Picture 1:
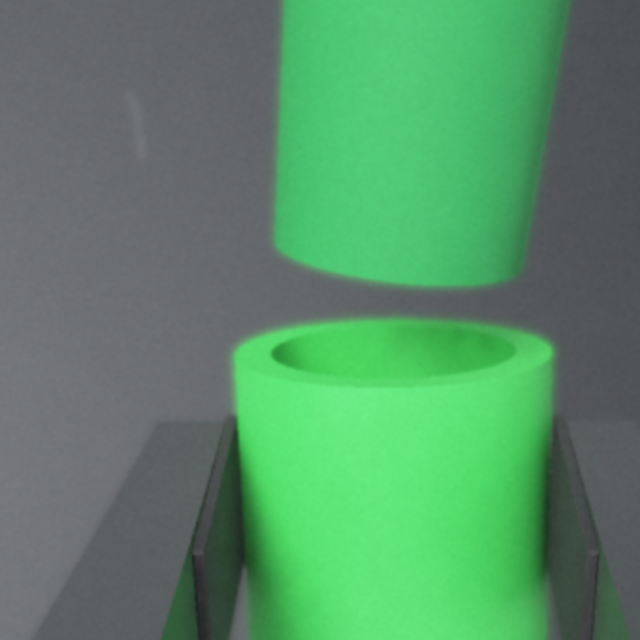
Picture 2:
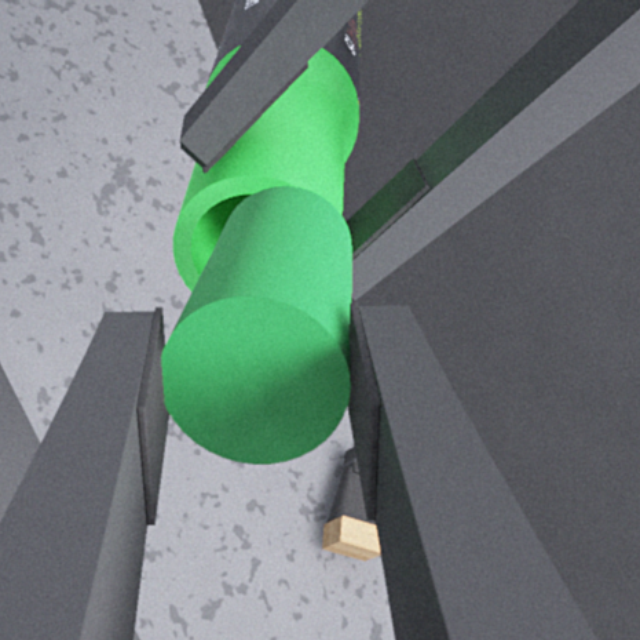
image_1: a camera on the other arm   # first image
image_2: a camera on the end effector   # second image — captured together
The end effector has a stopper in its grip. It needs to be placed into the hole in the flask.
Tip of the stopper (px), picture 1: (398, 252)
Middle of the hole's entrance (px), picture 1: (393, 349)
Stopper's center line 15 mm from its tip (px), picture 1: (419, 65)
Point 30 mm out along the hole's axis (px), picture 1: (388, 3)
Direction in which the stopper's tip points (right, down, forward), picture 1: [-0.11, 0.92, 0.39]
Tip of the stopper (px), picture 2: (286, 248)
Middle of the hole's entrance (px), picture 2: (255, 252)
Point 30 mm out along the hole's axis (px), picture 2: (237, 354)
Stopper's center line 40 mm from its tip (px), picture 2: (257, 366)
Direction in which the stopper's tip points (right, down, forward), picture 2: [0.11, -0.48, 0.87]
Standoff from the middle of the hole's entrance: 10.3 mm
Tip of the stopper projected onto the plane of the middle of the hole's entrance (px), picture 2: (290, 217)
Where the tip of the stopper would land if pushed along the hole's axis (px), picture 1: (400, 373)
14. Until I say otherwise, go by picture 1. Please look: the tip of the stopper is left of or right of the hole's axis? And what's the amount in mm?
Right, 0.6 mm
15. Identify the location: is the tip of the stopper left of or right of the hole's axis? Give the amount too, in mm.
Right, 0.6 mm
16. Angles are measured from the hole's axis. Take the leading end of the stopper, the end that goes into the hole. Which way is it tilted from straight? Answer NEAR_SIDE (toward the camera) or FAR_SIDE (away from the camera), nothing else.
FAR_SIDE
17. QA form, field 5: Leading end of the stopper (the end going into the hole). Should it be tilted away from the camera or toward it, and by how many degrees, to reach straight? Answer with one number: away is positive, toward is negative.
-5°
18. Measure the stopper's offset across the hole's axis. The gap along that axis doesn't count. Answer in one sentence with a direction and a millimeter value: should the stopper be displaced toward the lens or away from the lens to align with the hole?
It should be displaced 9.3 mm away from the lens.
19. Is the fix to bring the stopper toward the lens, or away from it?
Away from the lens, 9.3 mm.
